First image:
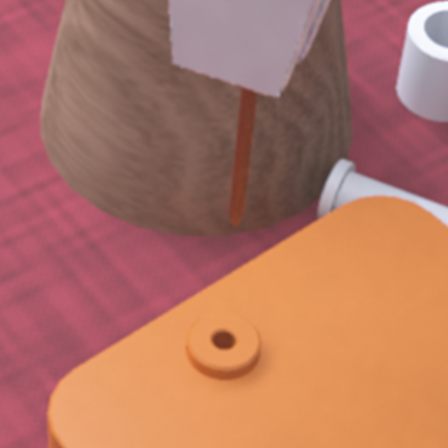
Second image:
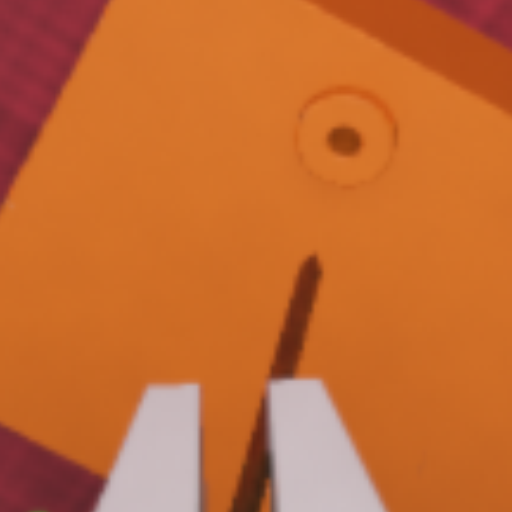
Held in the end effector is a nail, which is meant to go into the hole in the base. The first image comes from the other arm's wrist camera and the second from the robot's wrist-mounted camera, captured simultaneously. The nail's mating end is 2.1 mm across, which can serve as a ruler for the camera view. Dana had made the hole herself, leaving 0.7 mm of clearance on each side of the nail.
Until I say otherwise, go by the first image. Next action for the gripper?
It's lined up and straight, so slide it straight in.
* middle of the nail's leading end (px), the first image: (234, 227)
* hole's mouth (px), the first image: (224, 339)
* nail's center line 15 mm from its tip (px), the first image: (243, 146)
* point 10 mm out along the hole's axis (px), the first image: (229, 293)
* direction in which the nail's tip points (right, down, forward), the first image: [-0.03, 0.66, 0.75]
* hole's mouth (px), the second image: (344, 143)
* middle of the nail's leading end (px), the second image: (315, 253)
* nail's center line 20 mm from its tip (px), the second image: (280, 381)
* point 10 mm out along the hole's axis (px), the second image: (332, 188)
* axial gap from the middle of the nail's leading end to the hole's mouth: 23.2 mm
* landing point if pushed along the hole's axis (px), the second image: (346, 140)
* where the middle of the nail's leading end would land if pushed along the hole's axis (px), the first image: (222, 337)

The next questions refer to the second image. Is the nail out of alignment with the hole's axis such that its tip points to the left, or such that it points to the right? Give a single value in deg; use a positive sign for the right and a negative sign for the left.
0.0
